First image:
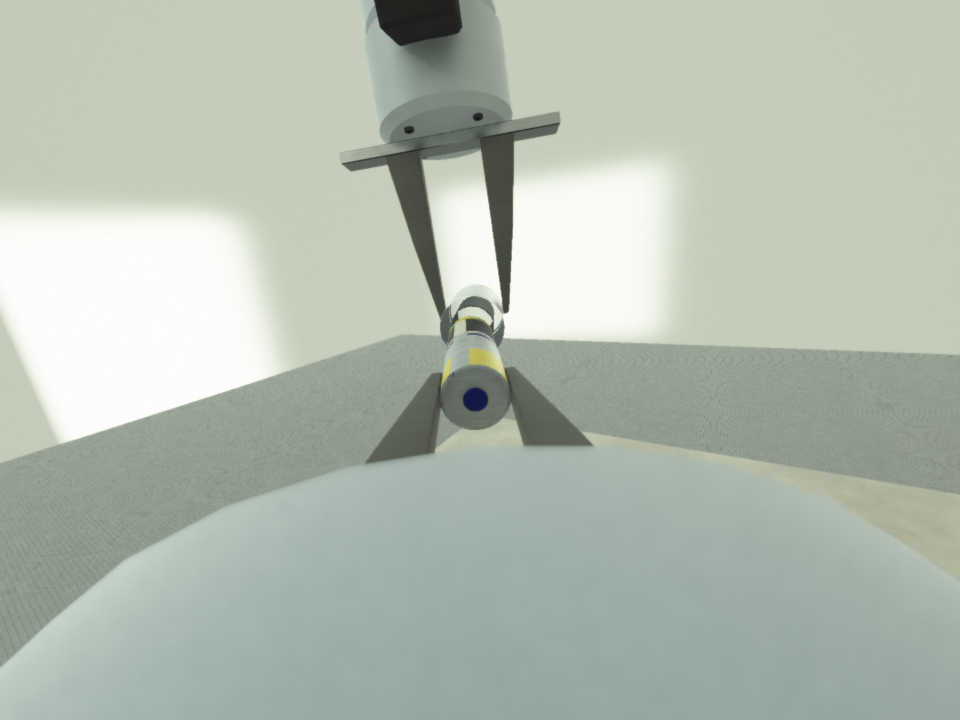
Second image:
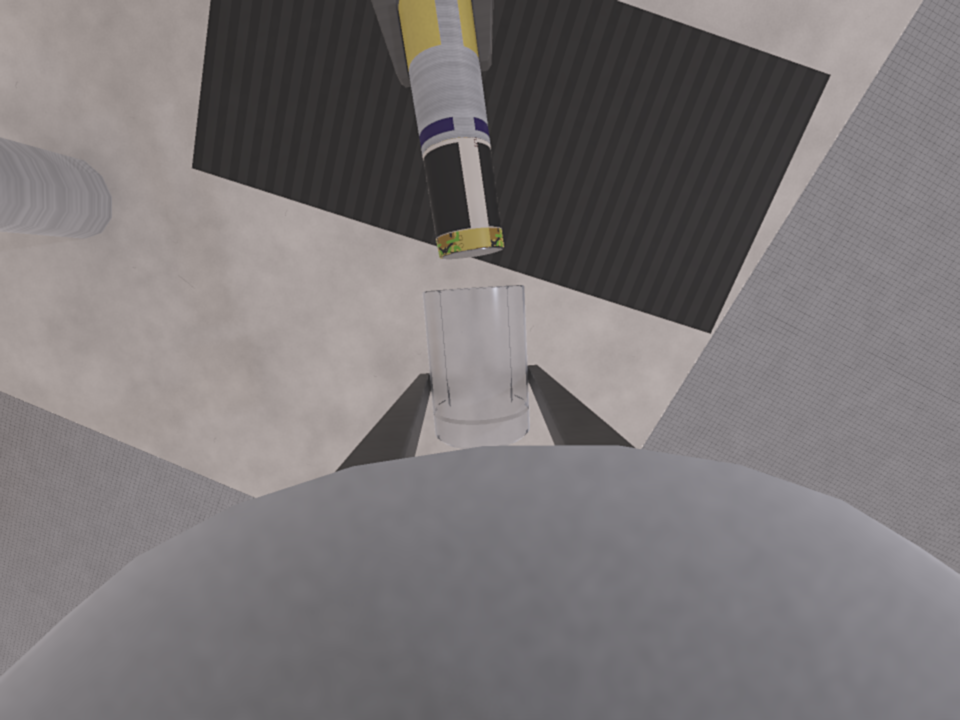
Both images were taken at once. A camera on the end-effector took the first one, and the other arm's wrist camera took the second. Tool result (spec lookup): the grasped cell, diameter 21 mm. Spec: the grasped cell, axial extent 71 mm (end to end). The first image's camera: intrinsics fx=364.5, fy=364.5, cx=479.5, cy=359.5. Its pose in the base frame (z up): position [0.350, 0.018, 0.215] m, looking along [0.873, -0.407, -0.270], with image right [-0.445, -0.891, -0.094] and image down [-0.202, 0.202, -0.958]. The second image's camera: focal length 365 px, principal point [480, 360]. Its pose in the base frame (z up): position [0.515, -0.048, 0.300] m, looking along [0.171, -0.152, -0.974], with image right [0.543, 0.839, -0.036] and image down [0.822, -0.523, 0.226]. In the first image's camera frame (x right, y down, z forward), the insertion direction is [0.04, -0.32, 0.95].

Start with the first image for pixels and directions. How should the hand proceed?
Tilt the grasped cell's back end 4.9° to the left, pivoting on its tip. Shift the grasped cell 1.8 mm toward the top of the picture. Then slide it straight in.
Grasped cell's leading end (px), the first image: [470, 337]
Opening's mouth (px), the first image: [472, 328]
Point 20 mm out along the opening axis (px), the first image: [469, 339]
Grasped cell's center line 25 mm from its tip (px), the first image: [472, 353]
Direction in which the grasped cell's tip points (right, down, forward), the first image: [-0.04, -0.31, 0.95]
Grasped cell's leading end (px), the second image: [471, 253]
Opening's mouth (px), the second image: [473, 288]
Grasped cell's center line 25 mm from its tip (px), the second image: [459, 171]
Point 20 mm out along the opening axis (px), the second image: [469, 223]
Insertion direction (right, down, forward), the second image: [0.06, 0.98, 0.18]
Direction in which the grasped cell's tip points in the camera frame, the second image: [0.15, 0.97, 0.17]
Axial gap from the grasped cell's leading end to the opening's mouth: 10.9 mm
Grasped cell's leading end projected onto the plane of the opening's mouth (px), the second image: [473, 288]
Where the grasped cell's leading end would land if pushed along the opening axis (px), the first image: [472, 332]

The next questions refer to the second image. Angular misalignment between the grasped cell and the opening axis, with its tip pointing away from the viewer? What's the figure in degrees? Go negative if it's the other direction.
-0.4

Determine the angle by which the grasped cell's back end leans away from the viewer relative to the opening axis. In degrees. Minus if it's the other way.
0.4
